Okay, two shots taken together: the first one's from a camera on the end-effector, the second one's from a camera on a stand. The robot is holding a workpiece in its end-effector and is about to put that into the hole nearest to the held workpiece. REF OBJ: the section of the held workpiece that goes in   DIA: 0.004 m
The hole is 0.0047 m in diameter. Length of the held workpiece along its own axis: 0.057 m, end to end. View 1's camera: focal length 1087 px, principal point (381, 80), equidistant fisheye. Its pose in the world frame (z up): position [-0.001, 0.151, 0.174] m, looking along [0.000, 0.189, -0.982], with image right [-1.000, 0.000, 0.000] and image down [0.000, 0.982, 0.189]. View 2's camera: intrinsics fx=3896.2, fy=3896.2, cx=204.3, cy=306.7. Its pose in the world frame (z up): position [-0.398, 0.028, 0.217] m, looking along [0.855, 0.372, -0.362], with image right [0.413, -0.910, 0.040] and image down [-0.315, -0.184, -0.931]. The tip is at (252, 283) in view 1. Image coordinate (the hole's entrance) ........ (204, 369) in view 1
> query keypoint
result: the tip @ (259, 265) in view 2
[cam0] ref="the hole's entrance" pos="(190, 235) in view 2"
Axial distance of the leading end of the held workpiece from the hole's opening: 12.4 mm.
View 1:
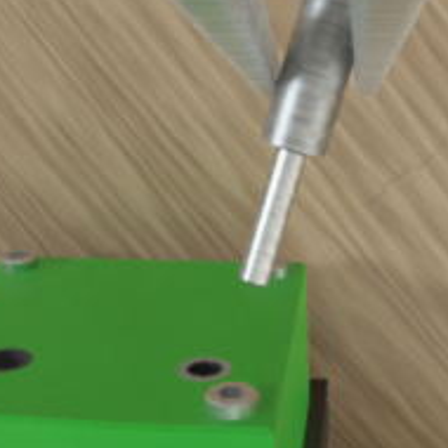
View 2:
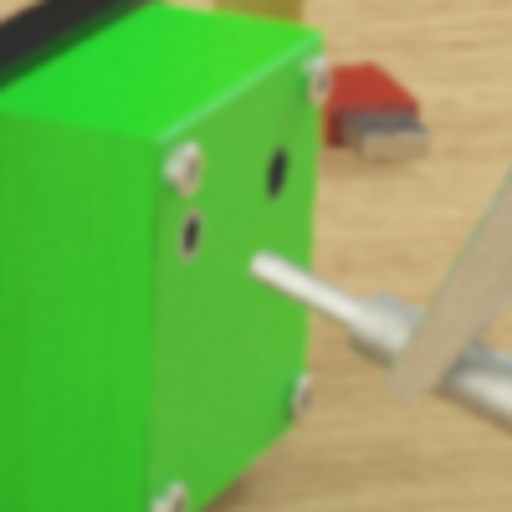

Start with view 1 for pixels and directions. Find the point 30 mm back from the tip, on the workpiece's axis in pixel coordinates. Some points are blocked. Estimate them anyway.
(321, 51)

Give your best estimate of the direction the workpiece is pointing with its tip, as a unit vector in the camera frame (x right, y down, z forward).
[-0.29, 0.96, 0.04]

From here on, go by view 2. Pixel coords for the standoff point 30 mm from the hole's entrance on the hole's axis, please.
(412, 278)

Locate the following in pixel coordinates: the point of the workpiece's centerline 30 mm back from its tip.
(447, 363)

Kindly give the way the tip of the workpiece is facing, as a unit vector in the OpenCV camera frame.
[-0.74, -0.39, 0.55]

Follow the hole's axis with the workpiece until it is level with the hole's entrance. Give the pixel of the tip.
(167, 247)

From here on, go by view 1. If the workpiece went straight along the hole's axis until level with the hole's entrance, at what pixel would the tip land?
(256, 372)

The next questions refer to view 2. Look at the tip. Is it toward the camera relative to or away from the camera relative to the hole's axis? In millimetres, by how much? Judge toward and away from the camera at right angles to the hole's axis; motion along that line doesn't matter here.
Toward, 6.6 mm

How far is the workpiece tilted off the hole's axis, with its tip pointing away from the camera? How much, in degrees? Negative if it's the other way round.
13

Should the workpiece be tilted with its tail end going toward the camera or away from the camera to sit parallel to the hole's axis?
Away

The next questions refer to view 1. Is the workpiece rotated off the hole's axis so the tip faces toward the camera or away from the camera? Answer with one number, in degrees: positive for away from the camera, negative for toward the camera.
-6

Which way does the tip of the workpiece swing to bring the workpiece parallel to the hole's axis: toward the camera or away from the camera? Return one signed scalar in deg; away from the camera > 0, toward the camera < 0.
6
